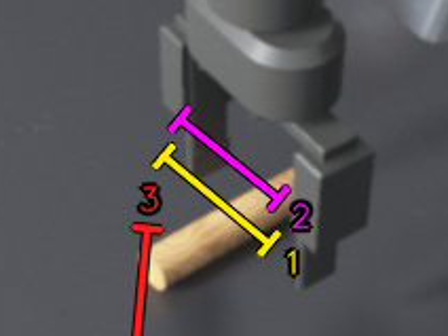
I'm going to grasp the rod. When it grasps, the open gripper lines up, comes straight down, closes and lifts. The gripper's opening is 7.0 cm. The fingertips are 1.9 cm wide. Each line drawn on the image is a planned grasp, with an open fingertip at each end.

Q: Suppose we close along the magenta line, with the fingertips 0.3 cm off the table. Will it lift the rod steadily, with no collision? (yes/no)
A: no
